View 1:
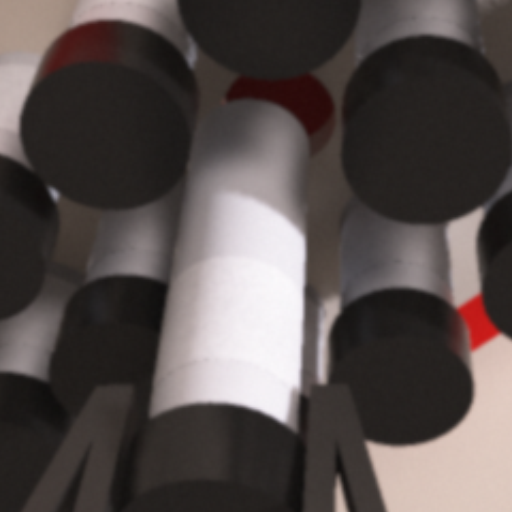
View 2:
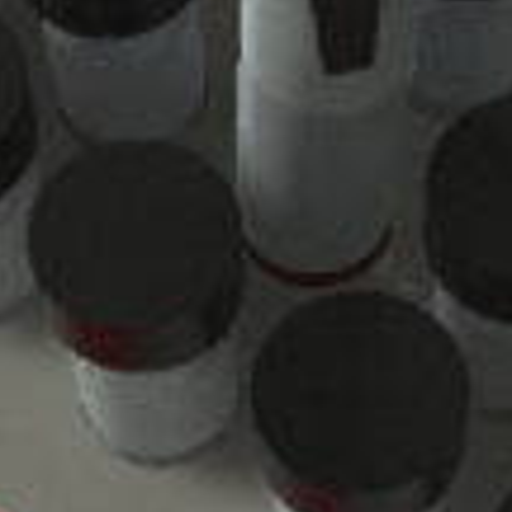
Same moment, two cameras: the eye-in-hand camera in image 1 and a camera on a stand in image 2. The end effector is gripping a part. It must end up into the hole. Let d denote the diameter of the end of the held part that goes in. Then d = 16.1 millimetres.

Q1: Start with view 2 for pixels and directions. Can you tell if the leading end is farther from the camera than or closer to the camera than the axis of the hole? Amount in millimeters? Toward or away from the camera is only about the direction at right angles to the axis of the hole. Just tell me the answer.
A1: closer, 3.4 mm
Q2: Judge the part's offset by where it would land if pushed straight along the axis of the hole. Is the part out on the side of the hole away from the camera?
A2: No
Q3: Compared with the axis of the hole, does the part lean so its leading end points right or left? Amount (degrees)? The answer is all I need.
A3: left, 4°
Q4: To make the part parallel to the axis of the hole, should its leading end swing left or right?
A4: right
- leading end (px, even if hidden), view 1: x=251, y=145
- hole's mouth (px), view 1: x=278, y=116
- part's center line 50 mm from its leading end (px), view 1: x=224, y=408
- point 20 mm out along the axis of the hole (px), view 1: x=271, y=193
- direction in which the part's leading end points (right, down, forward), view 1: [0.02, -0.68, 0.73]
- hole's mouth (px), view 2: x=316, y=219
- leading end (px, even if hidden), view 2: x=312, y=208
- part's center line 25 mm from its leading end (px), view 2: x=324, y=86
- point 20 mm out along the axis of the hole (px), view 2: x=313, y=130
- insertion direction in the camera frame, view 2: [-0.05, 0.49, 0.87]
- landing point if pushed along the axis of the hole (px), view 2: x=313, y=247
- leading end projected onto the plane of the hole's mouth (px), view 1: x=255, y=111
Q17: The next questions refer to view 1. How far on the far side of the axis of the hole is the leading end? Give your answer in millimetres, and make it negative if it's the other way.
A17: -0.4
